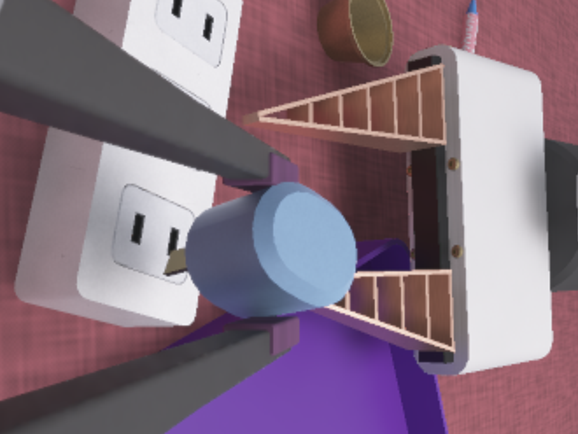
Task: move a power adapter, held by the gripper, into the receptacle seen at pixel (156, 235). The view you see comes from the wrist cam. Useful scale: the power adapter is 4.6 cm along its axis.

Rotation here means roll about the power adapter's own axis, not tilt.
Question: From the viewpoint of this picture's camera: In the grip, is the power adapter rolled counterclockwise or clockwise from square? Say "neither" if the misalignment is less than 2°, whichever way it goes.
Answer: Clockwise
